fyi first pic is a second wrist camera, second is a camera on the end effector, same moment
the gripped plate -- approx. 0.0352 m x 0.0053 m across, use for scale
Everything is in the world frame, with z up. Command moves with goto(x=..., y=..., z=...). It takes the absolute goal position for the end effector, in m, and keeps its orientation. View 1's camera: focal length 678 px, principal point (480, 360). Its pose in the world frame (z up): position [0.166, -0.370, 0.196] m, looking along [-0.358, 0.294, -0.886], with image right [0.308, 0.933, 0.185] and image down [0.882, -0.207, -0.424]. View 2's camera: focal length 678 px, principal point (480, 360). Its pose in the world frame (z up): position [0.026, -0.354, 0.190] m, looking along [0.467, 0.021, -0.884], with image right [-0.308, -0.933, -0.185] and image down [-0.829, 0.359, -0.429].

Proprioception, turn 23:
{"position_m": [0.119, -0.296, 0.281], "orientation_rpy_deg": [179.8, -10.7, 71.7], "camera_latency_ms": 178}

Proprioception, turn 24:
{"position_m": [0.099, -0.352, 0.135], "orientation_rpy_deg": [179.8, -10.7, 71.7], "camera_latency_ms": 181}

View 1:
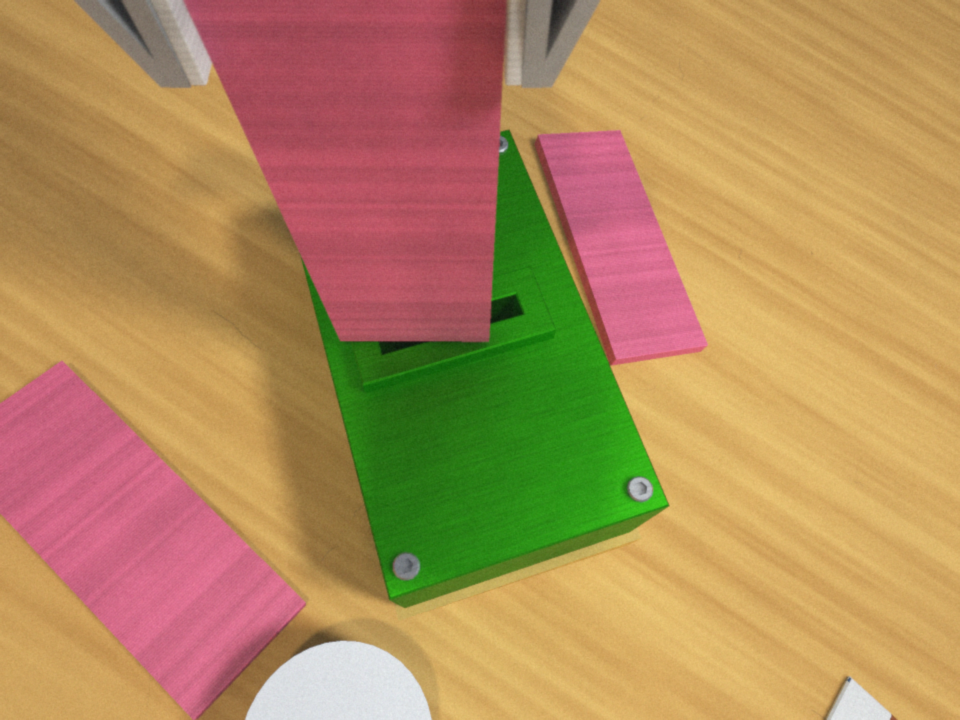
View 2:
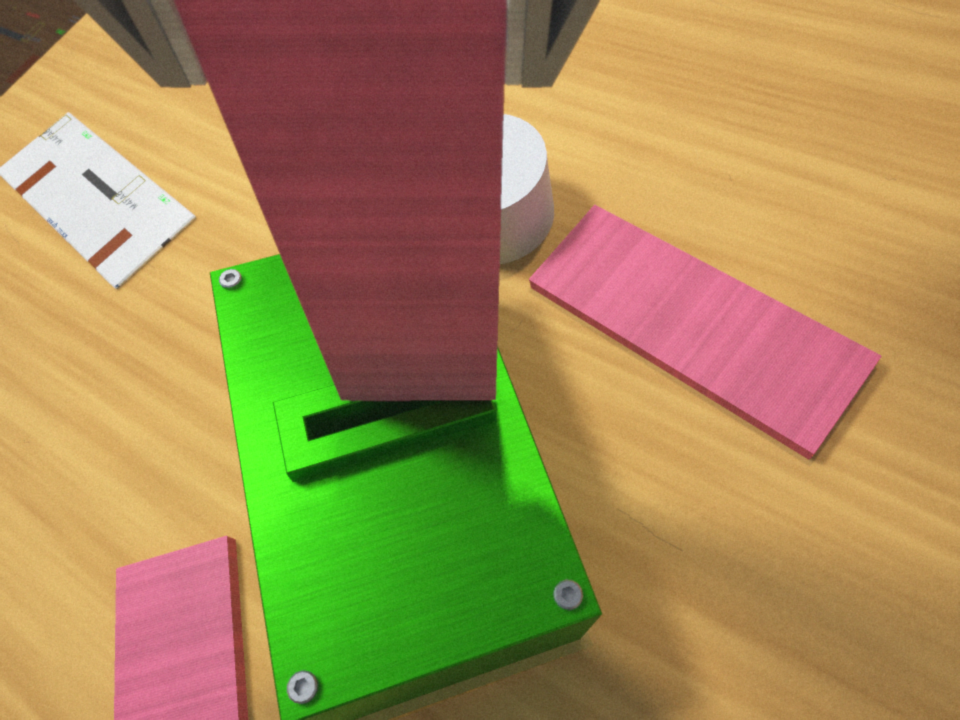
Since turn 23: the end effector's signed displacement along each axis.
[-0.020, -0.056, -0.146]
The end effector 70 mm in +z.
goto(x=0.099, y=-0.352, z=0.205)
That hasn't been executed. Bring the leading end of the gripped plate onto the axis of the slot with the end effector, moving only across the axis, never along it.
goto(x=0.099, y=-0.343, z=0.137)
